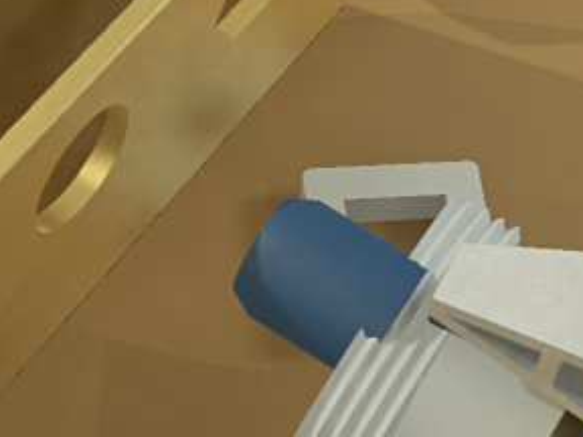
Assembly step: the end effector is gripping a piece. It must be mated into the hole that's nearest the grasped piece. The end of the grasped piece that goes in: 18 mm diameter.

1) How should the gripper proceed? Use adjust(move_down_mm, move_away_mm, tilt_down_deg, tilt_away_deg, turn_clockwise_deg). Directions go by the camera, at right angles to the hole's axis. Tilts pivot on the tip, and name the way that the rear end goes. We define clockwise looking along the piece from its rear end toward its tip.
adjust(4.7, -2.4, 2, -5, 0)
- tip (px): (261, 244)
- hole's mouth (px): (83, 168)
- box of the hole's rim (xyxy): [35, 103, 128, 232]
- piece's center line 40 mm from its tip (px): (523, 405)
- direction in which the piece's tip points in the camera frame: [-0.84, -0.49, 0.23]
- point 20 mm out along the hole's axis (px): (201, 247)
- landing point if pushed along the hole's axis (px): (107, 142)
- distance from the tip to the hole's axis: 5.3 mm
